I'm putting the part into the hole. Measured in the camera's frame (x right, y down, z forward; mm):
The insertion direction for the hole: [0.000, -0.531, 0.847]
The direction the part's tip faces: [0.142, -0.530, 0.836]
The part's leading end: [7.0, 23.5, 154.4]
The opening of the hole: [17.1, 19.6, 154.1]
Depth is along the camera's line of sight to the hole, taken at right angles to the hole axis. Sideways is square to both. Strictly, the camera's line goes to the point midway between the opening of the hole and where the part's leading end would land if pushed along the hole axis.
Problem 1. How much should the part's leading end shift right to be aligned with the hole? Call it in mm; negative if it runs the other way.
10
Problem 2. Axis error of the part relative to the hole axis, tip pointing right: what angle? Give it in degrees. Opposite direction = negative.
8.1
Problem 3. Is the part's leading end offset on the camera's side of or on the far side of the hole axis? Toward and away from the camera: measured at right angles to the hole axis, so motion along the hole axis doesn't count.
Far side
